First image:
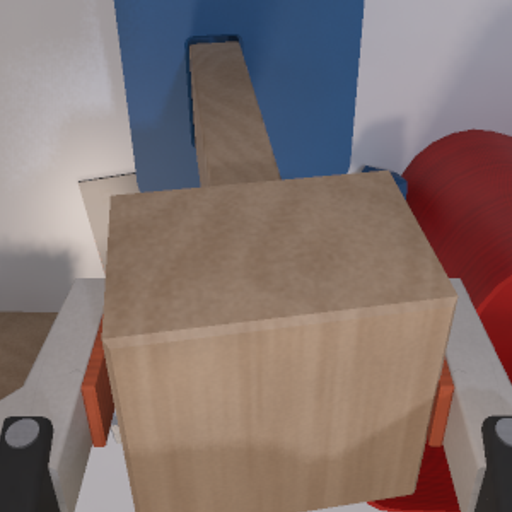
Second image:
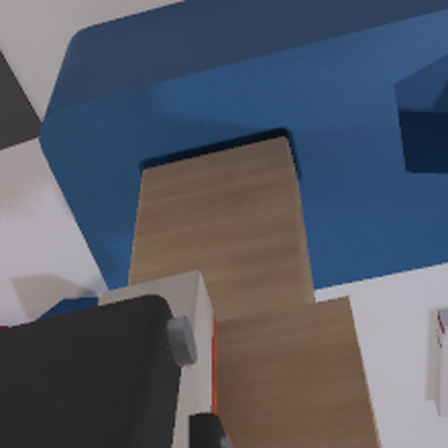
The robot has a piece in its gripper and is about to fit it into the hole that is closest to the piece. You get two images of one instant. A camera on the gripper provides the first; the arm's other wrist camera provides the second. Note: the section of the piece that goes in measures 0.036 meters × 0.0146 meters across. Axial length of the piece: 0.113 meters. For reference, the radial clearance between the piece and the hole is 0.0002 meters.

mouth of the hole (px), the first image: [216, 94]
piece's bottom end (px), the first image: [217, 98]
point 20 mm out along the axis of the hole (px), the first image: [223, 127]
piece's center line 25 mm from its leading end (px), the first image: [225, 142]
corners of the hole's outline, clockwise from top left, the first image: [187, 39], [239, 36], [241, 143], [194, 147]
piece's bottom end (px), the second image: [220, 178]
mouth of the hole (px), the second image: [220, 171]
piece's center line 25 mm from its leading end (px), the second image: [221, 240]
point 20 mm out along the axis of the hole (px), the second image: [221, 219]
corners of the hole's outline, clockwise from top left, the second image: [140, 163], [286, 128], [299, 179], [159, 211]
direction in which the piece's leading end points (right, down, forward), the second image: [-0.01, -0.65, 0.76]
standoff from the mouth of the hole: 2.9 mm
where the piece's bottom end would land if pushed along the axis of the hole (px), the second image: [220, 171]
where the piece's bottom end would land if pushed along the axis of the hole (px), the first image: [216, 94]

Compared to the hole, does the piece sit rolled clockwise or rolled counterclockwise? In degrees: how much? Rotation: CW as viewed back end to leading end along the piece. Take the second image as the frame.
0.0°

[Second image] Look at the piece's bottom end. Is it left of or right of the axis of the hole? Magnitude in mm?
0.0 mm
